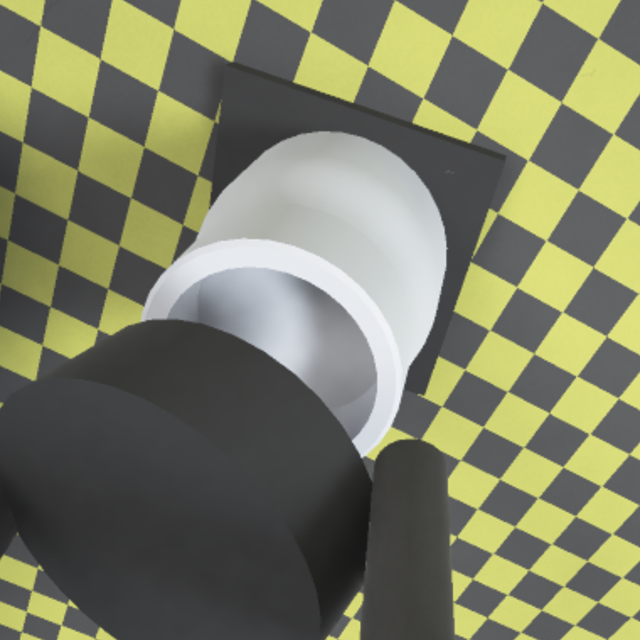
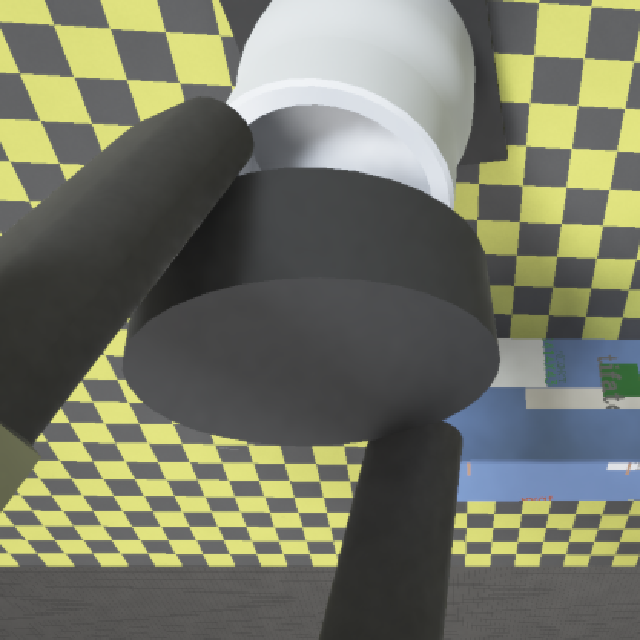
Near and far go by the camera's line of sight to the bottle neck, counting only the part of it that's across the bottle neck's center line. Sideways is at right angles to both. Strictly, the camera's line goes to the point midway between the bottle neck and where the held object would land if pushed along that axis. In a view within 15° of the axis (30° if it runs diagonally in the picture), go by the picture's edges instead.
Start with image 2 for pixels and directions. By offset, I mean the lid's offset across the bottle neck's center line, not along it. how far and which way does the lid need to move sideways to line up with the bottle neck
3 mm left
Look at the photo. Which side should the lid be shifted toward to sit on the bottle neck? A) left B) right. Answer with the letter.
A
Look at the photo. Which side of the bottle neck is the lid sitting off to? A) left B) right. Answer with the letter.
B
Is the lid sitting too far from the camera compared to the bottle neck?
No
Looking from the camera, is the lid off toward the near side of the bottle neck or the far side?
Near side
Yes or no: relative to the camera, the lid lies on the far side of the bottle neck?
No
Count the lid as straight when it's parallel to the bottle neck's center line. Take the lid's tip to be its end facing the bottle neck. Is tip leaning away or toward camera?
toward
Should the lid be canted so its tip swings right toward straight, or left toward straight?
Right
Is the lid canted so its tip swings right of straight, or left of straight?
Left
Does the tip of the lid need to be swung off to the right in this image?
Yes.
